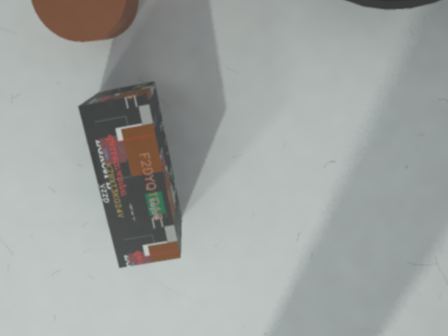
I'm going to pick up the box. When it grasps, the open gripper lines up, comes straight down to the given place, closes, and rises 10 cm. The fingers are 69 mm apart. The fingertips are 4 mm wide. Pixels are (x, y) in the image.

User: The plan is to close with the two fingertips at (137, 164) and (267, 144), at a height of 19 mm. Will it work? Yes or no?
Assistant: No
